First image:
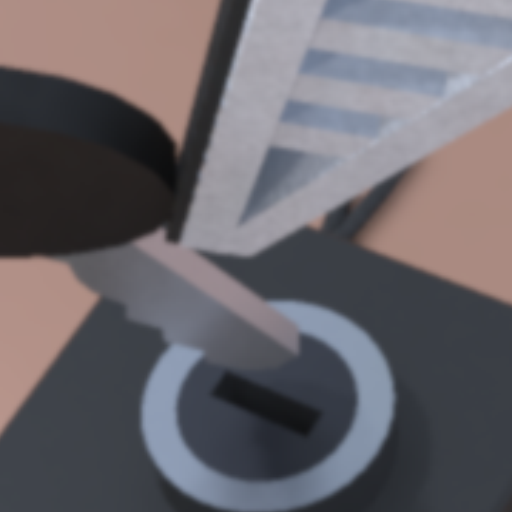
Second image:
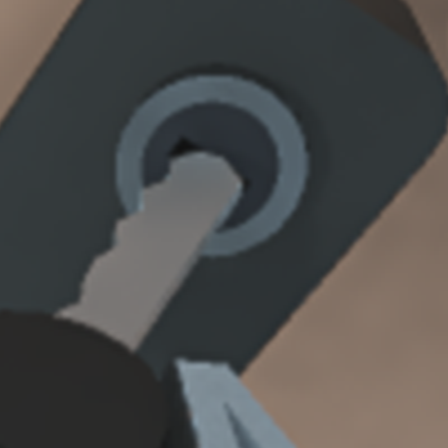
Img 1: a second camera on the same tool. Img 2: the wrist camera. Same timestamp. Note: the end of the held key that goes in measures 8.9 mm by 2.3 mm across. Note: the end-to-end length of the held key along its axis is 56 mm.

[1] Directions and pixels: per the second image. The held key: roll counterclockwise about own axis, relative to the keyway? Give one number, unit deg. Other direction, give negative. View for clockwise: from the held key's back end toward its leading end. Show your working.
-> Across its leading end, its midline runs from [198, 160] to [222, 168]
Matched to the keyway, that would run from [200, 156] to [220, 171]
So it's rolled about 23° counterclockwise
Answer: 23

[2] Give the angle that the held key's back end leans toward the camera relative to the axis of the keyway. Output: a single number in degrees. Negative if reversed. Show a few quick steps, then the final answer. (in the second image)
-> Leading end at [210, 164]
30 mm back along its center line: [90, 326]
If it were straight, that would be at [196, 257]
The difference has a component of 92.1 px away from the camera
At about 10.35 px/mm, that's 92.1 / 10.35 = 8.9 mm
Its back end leans asin(8.9 / 30) = 17° that way, so its leading end points toward the camera
Answer: -17

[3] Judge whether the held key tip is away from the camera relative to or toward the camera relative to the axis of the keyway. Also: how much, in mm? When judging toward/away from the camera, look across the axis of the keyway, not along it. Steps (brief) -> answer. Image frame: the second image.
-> The second image: leading end at [210, 164], keyway at [209, 168]
The first image: leading end at [261, 355], keyway at [266, 403]
Let g be the gap along the axis, d the offset away from the second image's camera, and s the offset to the right in the second image
s ≈ 0.0 mm
In the second image it looks -0.5 mm out along the axis: 0.27 g + 0.96 d = -0.5
In the first image it looks 3.9 mm out along the axis: 0.56 g - 0.81 d - 0.17 s = 3.9
Solving: g = 4.4 mm, d = -1.8 mm
Answer: Toward, 1.8 mm

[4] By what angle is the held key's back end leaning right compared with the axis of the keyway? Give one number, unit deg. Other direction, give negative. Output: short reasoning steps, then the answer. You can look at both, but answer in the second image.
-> Leading end at [210, 164]
30 mm back along its center line: [90, 326]
If it were straight, that would be at [196, 257]
The difference has a component of 96.4 px left
At about 11.23 px/mm, that's 96.4 / 11.23 = 8.6 mm
Its back end leans asin(8.6 / 30) = 17° that way, so its leading end points right
Answer: -17
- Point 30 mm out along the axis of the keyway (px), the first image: [218, 164]
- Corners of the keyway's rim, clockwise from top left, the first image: [226, 370], [324, 412], [306, 438], [209, 395]
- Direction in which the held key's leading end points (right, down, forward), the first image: [0.50, 0.17, 0.85]
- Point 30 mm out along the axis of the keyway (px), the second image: [195, 259]
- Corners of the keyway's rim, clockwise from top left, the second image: [182, 135], [251, 182], [236, 201], [167, 155]
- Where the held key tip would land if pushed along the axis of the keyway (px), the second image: [211, 153]
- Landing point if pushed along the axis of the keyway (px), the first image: [267, 385]
